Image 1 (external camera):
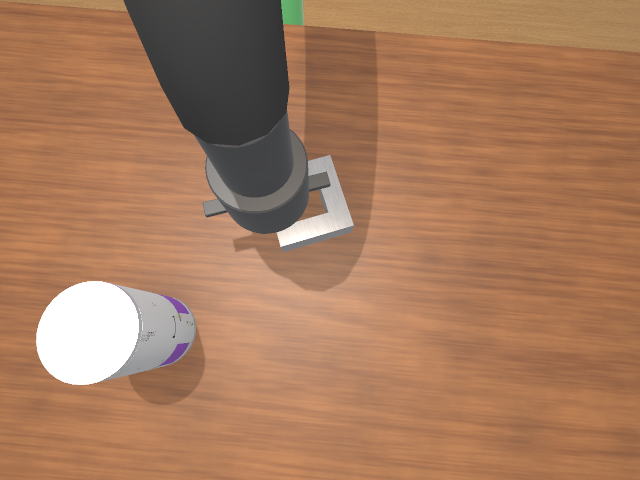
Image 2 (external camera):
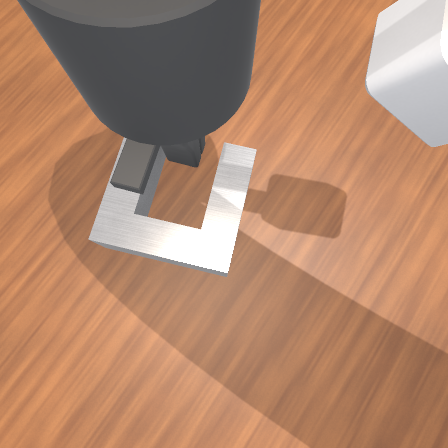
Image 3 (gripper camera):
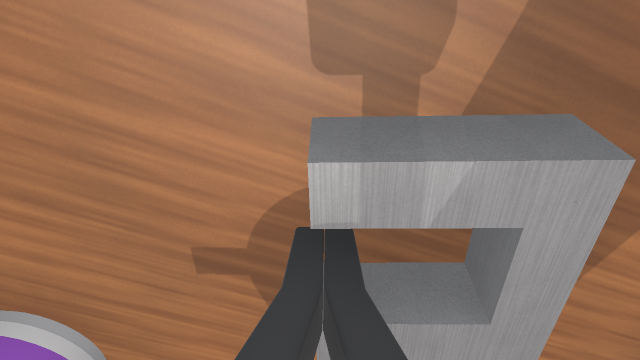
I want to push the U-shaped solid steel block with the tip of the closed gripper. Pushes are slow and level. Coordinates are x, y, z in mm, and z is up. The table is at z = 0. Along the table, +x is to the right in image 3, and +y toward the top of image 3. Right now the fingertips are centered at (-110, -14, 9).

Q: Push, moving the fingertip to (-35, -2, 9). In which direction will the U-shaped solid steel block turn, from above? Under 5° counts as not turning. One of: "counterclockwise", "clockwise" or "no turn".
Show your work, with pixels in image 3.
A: The push goes from (324, 251) to (568, 224).
In image 3, it goes mostly right.
The center of mass is at (450, 248). Projected to the push's height, it's at (447, 240).
The push's line passes through the center of mass.
Pushing right, through the center of mass, slides it with almost no turn.
Answer: no turn
